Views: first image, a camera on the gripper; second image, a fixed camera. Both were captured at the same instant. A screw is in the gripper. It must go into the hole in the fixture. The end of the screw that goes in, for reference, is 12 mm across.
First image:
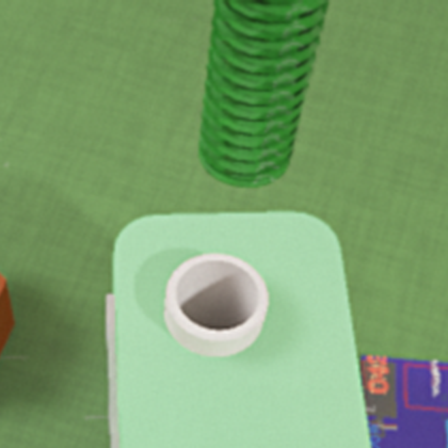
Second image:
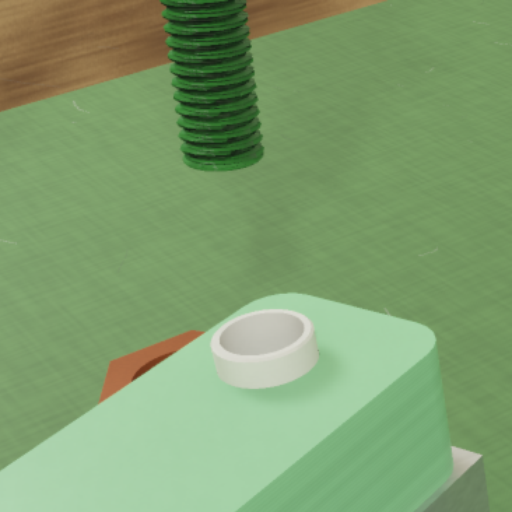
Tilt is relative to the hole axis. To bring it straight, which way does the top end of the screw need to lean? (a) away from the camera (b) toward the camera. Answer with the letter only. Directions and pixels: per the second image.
b
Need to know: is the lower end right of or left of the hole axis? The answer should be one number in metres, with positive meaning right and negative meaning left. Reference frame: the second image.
0.0000
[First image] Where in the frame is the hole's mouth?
[217, 295]
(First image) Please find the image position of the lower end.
[243, 156]
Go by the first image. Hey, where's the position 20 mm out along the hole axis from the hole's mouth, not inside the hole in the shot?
[233, 208]
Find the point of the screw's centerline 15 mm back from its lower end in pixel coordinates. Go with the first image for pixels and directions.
[263, 44]
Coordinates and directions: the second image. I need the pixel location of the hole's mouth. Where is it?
[262, 333]
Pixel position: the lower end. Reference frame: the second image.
[223, 159]
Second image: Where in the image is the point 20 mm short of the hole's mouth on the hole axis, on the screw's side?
[236, 218]
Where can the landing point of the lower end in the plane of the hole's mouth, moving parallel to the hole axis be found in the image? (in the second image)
[262, 333]
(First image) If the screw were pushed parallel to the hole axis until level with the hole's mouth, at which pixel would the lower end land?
[217, 295]
